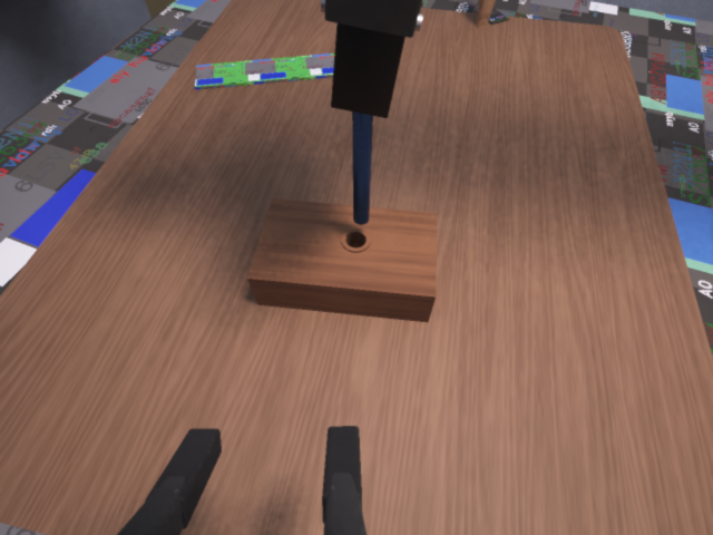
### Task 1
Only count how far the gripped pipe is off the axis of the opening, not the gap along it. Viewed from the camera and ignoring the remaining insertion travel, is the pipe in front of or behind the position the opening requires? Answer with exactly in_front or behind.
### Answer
behind

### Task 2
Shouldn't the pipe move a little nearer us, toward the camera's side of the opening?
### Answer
Yes

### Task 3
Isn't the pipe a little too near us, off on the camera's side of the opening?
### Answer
No

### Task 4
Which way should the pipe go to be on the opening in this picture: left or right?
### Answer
left

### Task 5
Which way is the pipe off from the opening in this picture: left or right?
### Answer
right

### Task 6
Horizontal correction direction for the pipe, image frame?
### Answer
left
